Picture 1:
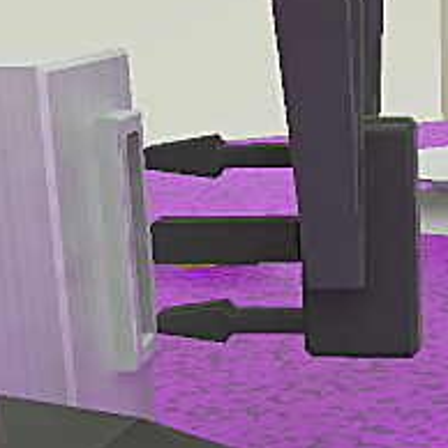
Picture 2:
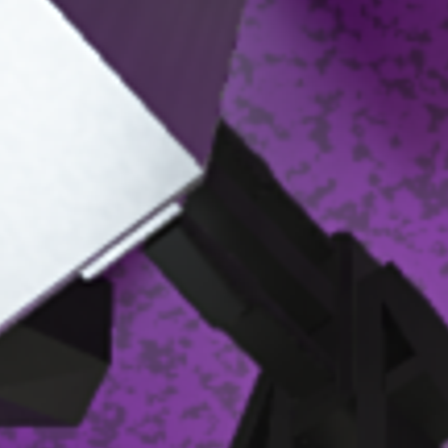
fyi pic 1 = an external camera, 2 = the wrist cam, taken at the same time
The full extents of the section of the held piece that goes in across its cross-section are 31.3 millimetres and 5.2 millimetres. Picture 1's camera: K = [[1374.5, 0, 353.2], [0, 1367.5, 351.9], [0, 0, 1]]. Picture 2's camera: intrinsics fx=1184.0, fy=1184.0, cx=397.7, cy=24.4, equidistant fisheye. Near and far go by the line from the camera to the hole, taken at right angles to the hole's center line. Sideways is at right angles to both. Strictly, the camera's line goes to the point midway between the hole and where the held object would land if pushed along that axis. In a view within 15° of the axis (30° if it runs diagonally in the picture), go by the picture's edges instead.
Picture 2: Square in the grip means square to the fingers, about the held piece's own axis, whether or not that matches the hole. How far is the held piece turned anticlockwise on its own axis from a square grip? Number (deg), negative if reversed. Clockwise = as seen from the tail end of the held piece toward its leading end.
0
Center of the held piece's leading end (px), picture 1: (155, 239)
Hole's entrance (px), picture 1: (140, 240)
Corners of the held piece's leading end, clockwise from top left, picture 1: (143, 148), (153, 144), (166, 325), (157, 334)
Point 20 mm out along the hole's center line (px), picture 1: (271, 239)
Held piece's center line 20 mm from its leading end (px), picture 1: (286, 239)
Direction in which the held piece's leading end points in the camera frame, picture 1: [-0.99, -0.01, 0.15]
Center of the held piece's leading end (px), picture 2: (179, 172)
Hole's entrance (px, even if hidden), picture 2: (164, 156)
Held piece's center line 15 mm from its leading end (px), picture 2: (272, 270)
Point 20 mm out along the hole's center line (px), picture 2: (288, 286)
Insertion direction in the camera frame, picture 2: [-0.61, -0.74, -0.28]
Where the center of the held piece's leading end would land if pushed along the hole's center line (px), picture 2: (164, 156)
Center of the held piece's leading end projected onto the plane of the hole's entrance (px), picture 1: (140, 240)
